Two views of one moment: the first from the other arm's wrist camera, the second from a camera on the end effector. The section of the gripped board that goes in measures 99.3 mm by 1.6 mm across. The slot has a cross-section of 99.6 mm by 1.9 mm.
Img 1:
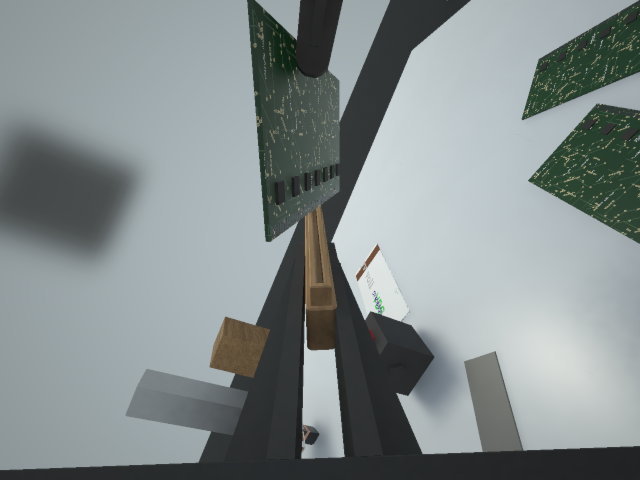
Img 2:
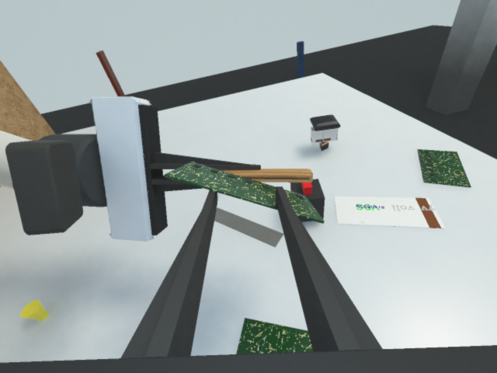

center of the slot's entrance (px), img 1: (315, 221)
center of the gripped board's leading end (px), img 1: (315, 208)
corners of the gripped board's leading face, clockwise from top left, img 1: (269, 239), (335, 192), (338, 192), (274, 239)
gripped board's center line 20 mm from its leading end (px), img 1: (313, 161)
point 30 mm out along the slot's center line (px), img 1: (314, 153)
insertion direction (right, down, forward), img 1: [0.01, 0.91, 0.42]
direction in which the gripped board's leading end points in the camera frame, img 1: [0.02, 0.95, 0.30]
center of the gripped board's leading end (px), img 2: (248, 179)
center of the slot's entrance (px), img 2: (249, 178)
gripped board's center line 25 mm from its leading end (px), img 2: (247, 186)
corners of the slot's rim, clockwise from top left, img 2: (197, 176), (306, 177), (305, 180), (198, 178)
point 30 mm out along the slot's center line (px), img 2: (243, 185)
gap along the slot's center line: 6 mm
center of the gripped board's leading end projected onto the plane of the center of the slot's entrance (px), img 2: (249, 178)
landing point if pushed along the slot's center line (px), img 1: (315, 221)
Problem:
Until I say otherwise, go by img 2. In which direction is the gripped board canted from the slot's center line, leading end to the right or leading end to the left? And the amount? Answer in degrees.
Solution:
8 degrees left
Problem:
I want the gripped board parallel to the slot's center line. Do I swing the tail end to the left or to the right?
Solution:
left
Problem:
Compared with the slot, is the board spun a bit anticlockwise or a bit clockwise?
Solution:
clockwise
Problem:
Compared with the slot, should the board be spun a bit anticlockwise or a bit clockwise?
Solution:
anticlockwise
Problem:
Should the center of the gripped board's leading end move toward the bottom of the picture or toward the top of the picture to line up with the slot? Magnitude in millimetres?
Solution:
0 mm
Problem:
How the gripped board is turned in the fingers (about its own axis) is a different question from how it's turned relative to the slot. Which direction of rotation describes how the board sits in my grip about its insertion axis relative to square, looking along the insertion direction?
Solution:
Clockwise
